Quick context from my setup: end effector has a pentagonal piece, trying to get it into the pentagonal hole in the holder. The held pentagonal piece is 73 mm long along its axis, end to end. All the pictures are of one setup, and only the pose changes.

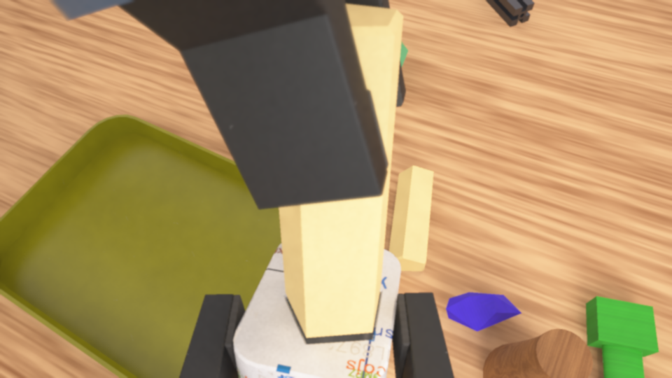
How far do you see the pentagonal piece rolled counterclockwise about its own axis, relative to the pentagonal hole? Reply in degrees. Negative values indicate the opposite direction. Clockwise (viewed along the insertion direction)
0
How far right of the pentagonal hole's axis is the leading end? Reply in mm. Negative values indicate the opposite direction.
0.0
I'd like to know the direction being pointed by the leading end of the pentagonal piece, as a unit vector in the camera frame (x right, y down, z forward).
[-0.01, 0.84, 0.54]

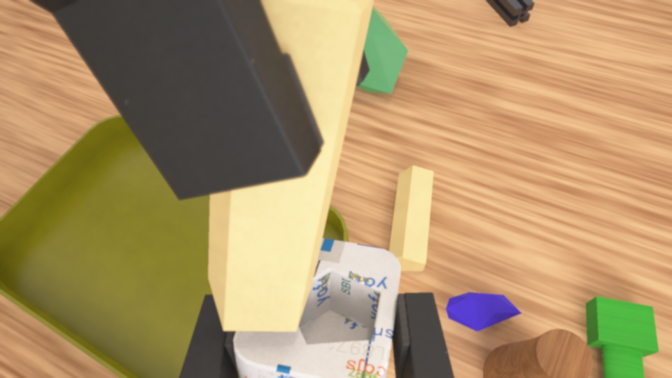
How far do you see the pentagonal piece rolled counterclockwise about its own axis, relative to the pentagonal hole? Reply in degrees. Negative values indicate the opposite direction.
1
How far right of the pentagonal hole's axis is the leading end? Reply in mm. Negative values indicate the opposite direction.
-18.8
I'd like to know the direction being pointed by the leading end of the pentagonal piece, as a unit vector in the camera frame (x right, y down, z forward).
[-0.18, 0.80, 0.57]

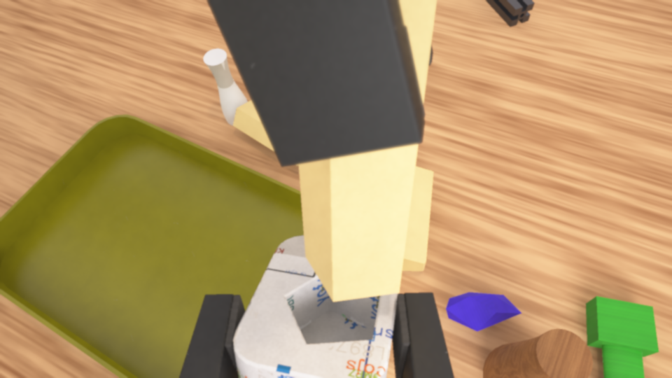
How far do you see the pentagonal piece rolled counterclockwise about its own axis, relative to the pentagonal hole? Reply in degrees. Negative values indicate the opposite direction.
3
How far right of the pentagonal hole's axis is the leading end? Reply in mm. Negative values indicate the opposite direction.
5.2
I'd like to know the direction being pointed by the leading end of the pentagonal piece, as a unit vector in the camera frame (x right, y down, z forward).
[0.00, 0.78, 0.63]

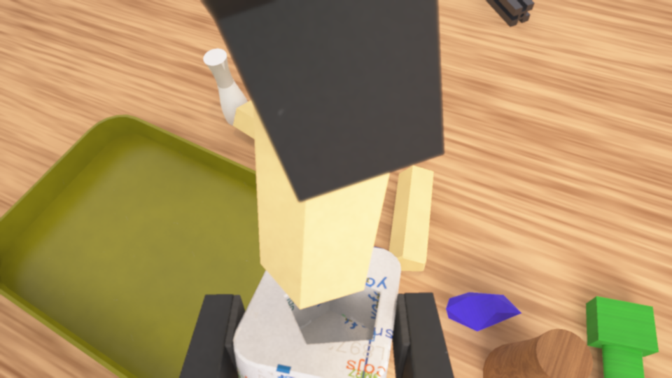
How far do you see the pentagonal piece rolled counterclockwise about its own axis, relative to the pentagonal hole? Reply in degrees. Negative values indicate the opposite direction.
17
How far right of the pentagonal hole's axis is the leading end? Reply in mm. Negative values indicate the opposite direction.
-5.2
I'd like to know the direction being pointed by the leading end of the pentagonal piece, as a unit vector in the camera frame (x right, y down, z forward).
[-0.09, 0.73, 0.67]

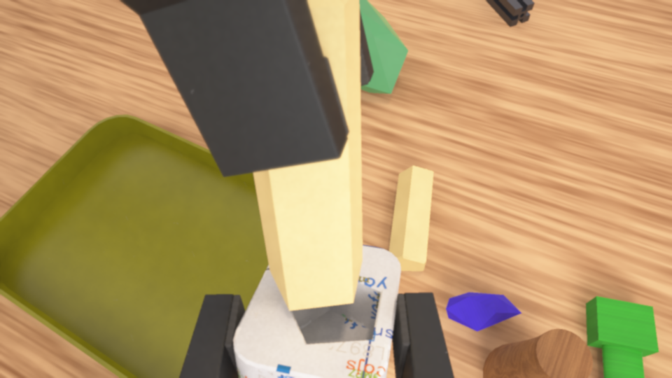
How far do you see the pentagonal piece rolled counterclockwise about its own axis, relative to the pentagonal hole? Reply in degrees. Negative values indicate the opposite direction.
1
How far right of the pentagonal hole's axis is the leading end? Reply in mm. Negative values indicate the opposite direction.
-4.8
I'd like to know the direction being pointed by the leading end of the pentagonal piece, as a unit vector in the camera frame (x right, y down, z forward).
[0.04, 0.84, 0.55]

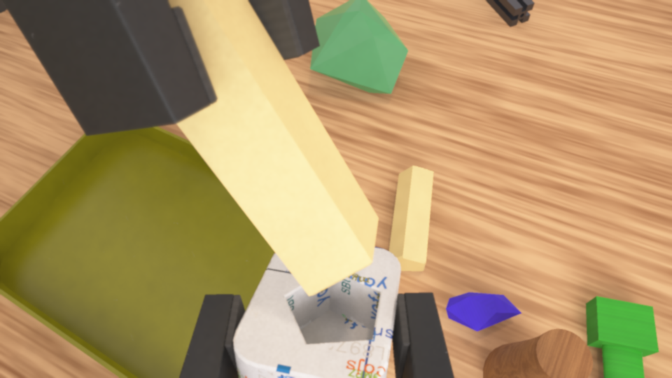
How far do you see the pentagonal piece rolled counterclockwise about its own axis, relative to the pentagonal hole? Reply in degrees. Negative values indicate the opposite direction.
3
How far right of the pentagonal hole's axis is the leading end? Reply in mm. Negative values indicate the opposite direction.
0.0
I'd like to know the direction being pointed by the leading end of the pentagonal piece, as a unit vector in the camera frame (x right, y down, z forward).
[0.48, 0.77, 0.42]

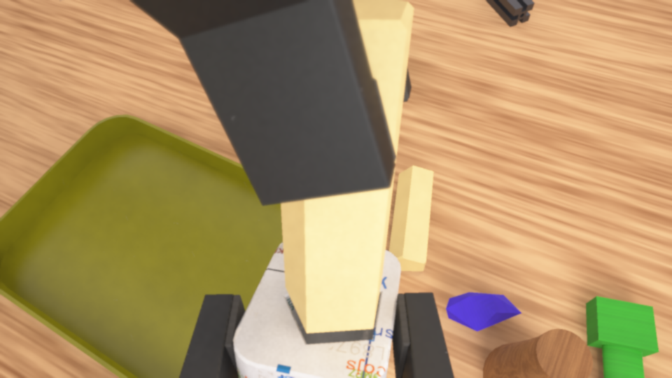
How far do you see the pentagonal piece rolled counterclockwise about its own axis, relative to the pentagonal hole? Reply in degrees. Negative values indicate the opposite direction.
0
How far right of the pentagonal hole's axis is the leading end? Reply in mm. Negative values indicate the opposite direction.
0.0
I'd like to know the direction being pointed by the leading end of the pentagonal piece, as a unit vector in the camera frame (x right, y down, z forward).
[-0.03, 0.83, 0.56]
